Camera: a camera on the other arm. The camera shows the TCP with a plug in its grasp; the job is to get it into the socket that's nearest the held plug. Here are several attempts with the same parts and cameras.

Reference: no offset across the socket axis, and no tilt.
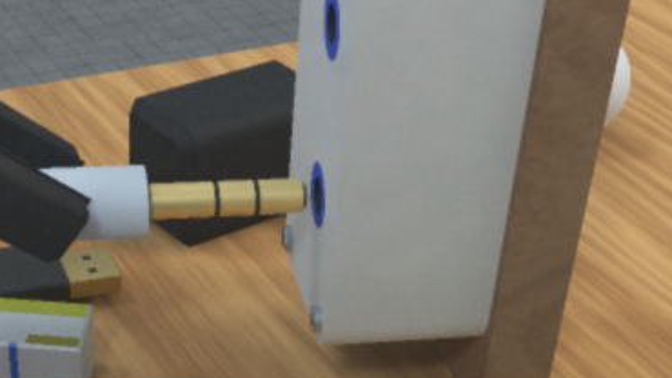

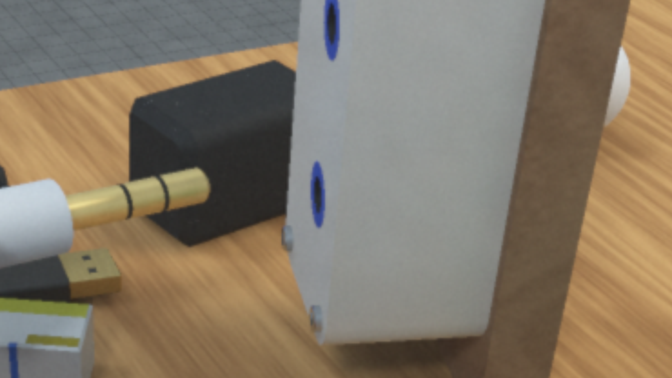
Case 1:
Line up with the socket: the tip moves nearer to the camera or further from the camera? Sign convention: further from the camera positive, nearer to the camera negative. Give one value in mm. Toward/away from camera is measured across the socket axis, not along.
-2.8
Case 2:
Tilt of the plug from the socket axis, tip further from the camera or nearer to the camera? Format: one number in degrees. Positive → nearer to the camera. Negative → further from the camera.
-20
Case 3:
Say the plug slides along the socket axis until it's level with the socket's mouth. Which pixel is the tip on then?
x=314, y=180

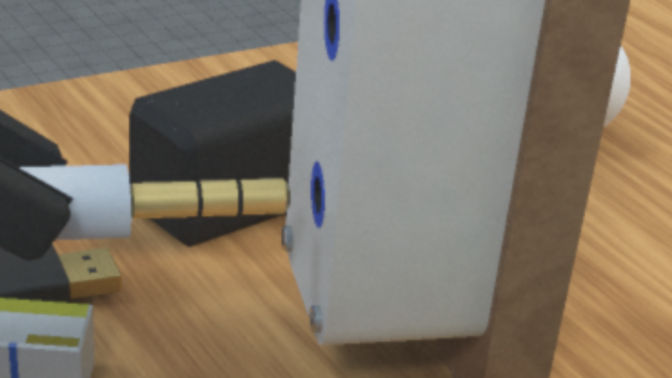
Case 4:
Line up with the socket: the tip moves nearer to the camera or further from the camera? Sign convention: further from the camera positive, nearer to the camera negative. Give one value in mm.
0.0
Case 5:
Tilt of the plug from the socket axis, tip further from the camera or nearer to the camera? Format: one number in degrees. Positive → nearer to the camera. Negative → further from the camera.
0
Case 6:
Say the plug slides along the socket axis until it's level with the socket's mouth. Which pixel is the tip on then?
x=317, y=194
